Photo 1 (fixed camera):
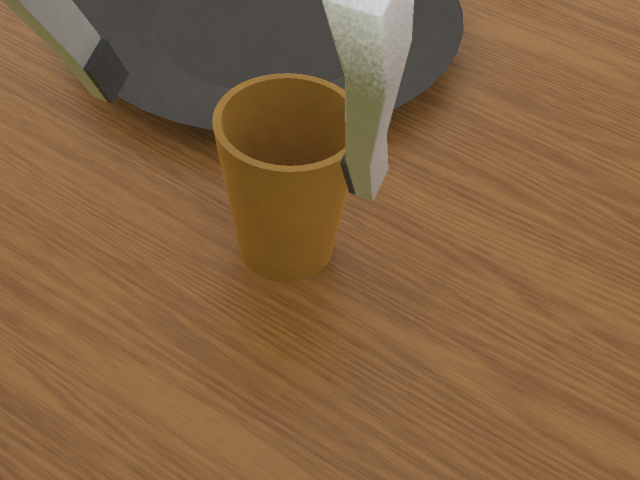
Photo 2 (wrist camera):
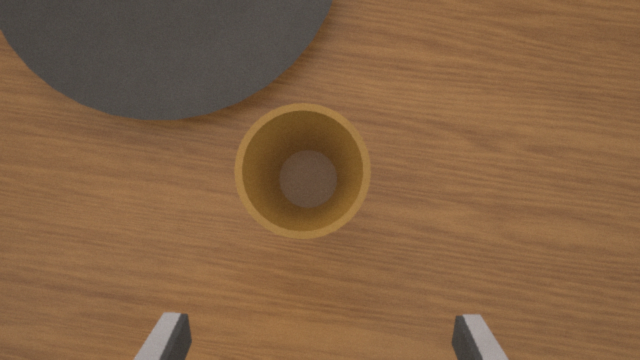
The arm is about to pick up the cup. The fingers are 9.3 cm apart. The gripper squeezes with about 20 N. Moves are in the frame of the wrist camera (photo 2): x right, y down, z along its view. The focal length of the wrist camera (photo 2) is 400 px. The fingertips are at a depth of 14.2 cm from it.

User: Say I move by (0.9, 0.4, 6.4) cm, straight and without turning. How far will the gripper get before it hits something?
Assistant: All the way
